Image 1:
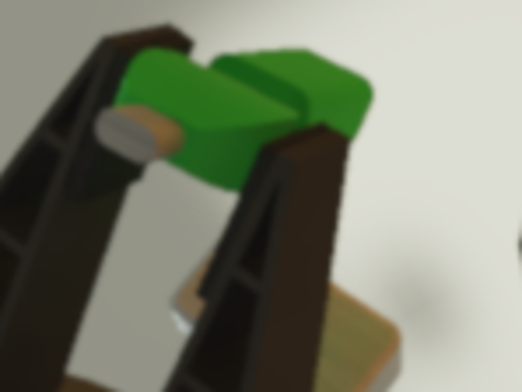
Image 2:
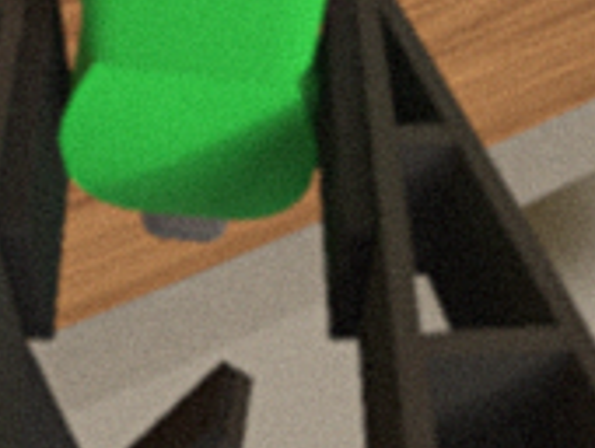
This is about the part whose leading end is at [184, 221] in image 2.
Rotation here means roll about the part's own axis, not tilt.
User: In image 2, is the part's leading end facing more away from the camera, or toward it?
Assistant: away
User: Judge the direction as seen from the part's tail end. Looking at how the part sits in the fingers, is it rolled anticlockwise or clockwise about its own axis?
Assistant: clockwise
